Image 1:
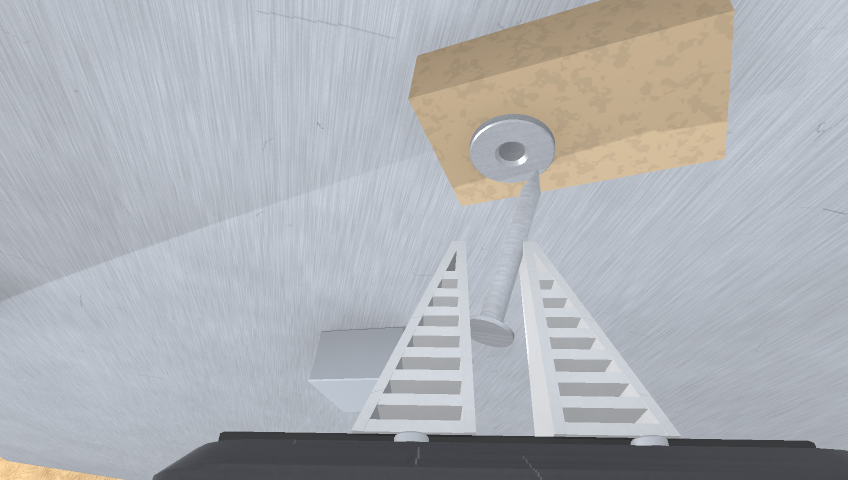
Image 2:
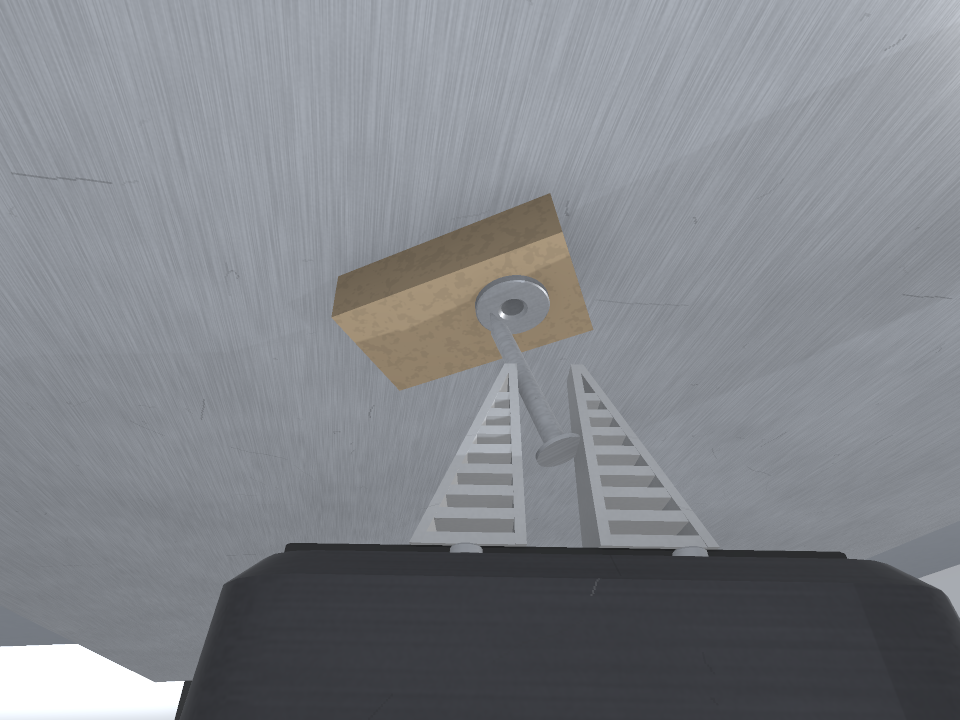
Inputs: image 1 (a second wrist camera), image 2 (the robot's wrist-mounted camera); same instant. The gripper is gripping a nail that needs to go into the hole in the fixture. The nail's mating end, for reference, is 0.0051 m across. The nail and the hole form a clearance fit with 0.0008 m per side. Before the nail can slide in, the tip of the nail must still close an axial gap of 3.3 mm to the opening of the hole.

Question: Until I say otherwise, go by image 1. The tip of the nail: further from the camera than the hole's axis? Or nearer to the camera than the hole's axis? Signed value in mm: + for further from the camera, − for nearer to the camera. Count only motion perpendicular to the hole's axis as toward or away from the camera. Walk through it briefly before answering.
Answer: Image 1: leading end at (537, 171), hole at (511, 154)
Image 2: leading end at (490, 313), hole at (512, 309)
Let g be the gap along the axis, d the offset away from image 1's camera, and s the offset to the right in image 1
s ≈ 6.4 mm
In image 1 it looks 4.4 mm out along the axis: 0.68 g + 0.74 d - 0.03 s = 4.4
In image 2 it looks -0.1 mm out along the axis: 0.71 g - 0.71 d - 0.01 s = -0.1
Solving: g = 3.2 mm, d = 3.3 mm
Answer: +3.3

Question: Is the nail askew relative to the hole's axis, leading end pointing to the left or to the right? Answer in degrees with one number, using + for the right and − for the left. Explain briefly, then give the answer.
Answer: Leading end at (537, 171)
30 mm back along its center line: (508, 263)
If it were straight, that would be at (540, 266)
The difference has a component of 32.0 px to the left
At about 4.52 px/mm, that's 32.0 / 4.52 = 7.1 mm
Its rear end leans asin(7.1 / 30) = 14° that way, so its leading end points to the right
Answer: +14

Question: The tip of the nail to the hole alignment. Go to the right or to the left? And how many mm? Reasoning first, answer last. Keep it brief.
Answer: Leading end at (537, 171), hole at (511, 154)
Gap along the axis ≈ 3.3 mm
Pushed straight in, it lands at (537, 162)
Its miss has a component of 25.1 px to the right
Scale that way ≈ 3.91 px/mm
Offset = 25.1 / 3.91 = 6.4 mm
Answer: Left, 6.4 mm

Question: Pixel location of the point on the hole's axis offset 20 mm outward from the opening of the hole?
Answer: (511, 212)

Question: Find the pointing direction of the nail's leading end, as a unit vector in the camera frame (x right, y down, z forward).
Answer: [0.34, -0.78, 0.54]

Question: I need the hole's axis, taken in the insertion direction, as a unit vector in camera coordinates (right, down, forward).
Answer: [0.11, -0.79, 0.60]

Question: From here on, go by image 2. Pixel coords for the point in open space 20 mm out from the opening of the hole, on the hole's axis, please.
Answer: (522, 361)

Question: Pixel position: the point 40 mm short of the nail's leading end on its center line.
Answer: (546, 423)

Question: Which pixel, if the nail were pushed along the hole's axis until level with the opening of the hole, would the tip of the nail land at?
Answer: (489, 305)

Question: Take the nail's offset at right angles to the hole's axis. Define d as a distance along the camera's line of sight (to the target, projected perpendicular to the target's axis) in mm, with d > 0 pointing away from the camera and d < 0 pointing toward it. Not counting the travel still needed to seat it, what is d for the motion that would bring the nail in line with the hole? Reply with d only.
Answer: 3.1

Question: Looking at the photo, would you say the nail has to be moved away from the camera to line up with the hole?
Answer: Yes
